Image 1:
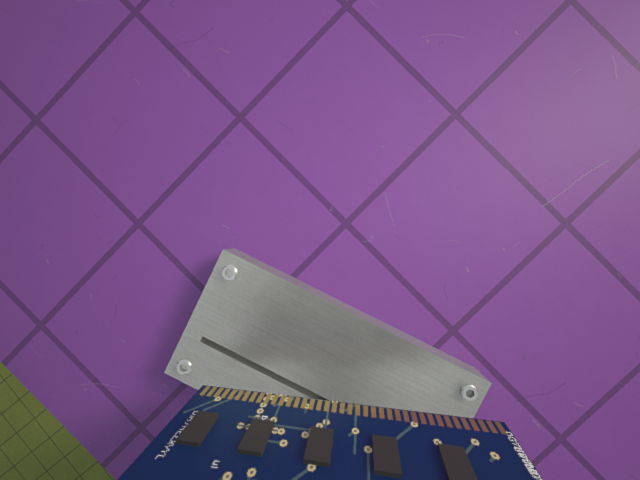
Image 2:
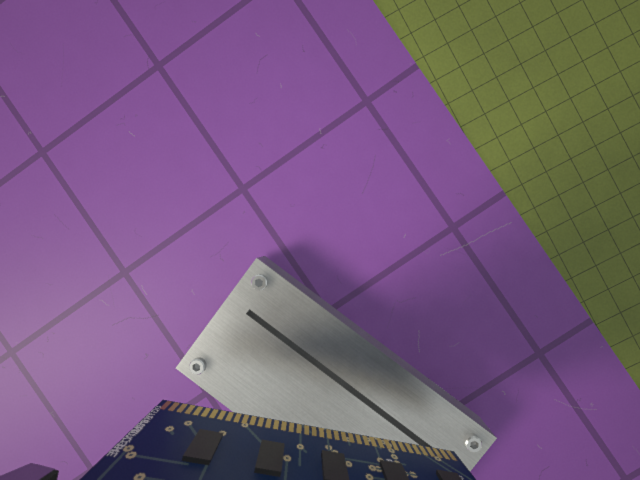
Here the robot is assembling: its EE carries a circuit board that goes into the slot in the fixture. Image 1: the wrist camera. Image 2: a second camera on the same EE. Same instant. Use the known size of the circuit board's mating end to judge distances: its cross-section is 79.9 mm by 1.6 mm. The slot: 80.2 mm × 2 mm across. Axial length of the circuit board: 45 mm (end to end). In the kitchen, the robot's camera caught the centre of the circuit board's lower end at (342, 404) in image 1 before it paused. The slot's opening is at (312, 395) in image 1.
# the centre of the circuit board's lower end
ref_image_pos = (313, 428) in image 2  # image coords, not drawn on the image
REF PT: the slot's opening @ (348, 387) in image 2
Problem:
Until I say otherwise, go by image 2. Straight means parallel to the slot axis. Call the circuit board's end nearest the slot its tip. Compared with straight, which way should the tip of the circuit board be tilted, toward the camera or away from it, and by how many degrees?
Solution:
Toward the camera, 5°
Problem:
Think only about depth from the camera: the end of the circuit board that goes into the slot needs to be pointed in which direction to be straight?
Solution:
Toward the camera
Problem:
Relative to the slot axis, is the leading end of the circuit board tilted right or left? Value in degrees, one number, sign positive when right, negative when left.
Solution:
-7
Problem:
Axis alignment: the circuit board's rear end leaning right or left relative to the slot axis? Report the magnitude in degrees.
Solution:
Right, 7 degrees
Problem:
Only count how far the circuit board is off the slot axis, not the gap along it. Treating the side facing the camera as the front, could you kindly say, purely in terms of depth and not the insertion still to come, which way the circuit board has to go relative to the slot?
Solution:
Toward the front
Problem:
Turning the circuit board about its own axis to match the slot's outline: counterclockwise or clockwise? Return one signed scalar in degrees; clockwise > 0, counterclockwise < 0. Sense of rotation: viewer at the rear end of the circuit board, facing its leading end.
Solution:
+24
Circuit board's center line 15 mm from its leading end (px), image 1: (337, 457)
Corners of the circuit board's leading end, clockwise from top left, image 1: (209, 385), (496, 420), (495, 426), (209, 390)
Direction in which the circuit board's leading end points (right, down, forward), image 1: [0.13, -0.13, 0.98]
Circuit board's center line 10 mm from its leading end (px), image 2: (314, 457)
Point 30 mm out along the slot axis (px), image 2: (355, 474)
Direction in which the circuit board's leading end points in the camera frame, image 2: [-0.08, 0.07, 0.99]
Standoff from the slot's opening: 12.9 mm
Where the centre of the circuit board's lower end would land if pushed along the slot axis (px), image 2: (316, 399)
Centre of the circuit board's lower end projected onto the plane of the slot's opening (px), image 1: (341, 378)
